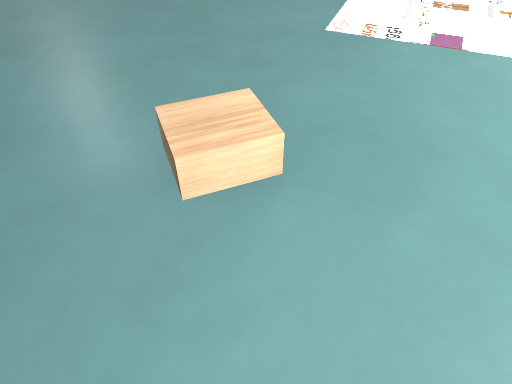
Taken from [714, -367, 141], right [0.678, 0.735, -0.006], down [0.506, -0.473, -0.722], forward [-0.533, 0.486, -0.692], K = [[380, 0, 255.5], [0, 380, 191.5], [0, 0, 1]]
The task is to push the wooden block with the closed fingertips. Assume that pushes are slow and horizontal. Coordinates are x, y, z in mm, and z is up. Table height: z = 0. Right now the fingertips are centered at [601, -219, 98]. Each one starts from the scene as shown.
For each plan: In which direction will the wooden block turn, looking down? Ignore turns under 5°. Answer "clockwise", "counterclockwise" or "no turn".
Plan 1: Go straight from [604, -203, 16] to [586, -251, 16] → clockwise
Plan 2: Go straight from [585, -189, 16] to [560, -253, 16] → counterclockwise
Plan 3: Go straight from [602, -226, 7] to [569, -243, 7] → counterclockwise
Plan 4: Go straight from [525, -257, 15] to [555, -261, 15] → no turn
